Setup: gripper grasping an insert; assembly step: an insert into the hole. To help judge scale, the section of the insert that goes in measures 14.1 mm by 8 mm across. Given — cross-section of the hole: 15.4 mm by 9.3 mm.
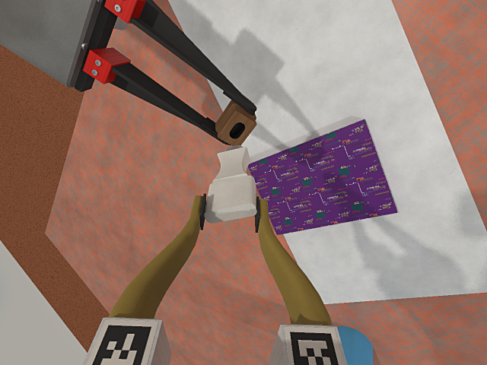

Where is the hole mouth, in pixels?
(237, 130)

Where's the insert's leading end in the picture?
(234, 150)

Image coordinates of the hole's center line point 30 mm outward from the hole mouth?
(241, 150)

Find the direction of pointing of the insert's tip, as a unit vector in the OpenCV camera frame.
[0.01, -0.60, 0.80]

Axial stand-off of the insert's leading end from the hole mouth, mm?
28.2 mm

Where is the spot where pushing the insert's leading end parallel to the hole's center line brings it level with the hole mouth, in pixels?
(231, 132)

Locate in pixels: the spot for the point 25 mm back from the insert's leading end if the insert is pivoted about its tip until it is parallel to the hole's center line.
(237, 171)

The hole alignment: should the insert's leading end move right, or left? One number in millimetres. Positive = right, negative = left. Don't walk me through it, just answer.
4.5

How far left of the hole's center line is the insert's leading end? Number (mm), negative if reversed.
4.5

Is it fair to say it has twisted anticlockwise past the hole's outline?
No

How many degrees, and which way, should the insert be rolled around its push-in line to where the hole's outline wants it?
39.6° counterclockwise.

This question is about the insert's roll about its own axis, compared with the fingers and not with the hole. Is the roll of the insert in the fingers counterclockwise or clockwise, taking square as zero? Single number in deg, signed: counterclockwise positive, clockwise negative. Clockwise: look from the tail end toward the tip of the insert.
18.9

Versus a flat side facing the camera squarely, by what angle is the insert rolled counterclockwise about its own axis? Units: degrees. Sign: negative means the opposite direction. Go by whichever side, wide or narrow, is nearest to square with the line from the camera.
19.9

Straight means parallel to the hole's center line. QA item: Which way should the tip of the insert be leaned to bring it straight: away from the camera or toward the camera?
The tip should be leaned 2.4° toward the camera.

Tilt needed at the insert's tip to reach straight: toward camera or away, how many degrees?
Toward, 2.4°
